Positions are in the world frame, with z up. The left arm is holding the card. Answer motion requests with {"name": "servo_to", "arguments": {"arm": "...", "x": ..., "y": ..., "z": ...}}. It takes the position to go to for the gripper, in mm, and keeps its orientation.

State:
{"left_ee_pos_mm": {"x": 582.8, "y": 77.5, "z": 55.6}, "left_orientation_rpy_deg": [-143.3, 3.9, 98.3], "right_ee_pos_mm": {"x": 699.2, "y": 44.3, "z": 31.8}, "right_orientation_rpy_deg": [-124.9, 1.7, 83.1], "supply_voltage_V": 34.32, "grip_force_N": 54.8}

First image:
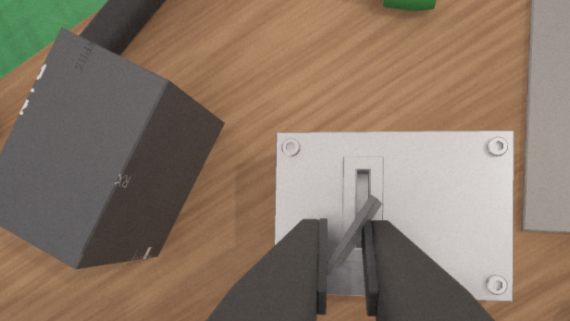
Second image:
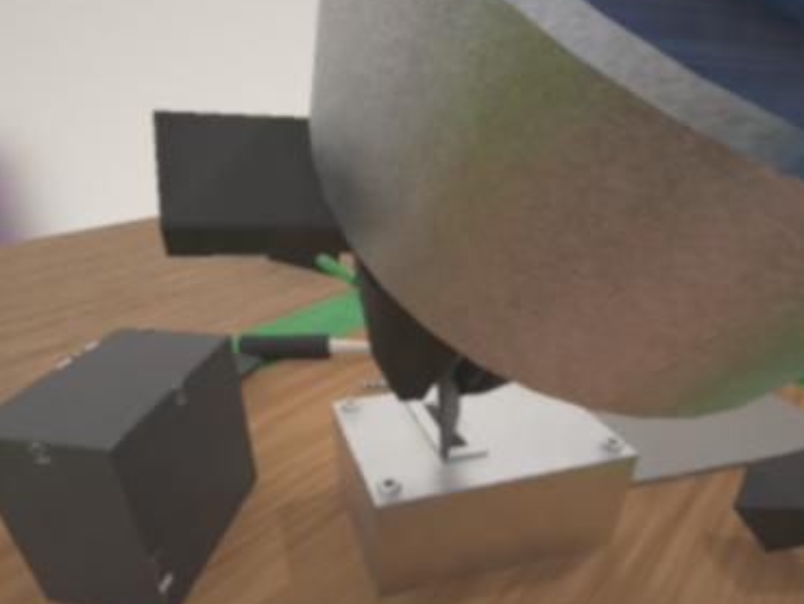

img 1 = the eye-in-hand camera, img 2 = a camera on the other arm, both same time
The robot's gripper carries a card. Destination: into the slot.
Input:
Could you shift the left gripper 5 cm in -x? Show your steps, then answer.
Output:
Now at {"x": 582.8, "y": 77.5, "z": 55.6}
Move by {"x": -50.0, "y": 0.0, "z": 0.0}
x: 582.8 - 50.0 = 532.8
y: 77.5 + 0.0 = 77.5
z: 55.6 + 0.0 = 55.6
=> {"name": "servo_to", "arguments": {"arm": "left", "x": 532.8, "y": 77.5, "z": 55.6}}
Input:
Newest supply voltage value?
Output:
34.32 V
